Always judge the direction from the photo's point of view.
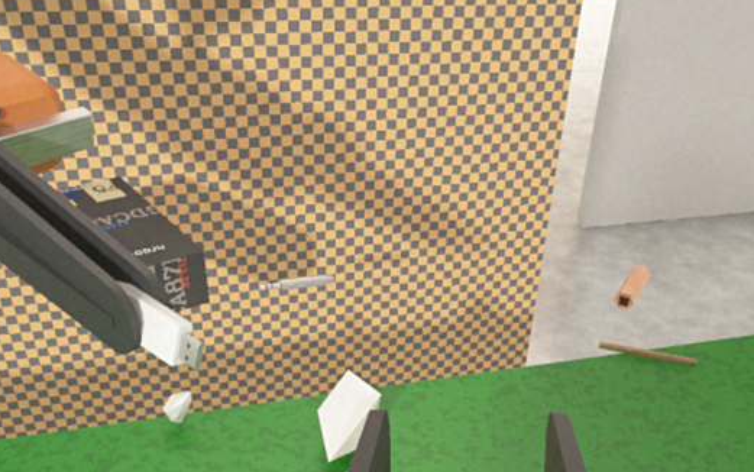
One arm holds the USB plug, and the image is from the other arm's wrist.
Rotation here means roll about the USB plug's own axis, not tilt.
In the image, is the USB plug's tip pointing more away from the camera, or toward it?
toward

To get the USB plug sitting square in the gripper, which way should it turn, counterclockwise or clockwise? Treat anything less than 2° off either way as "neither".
counterclockwise
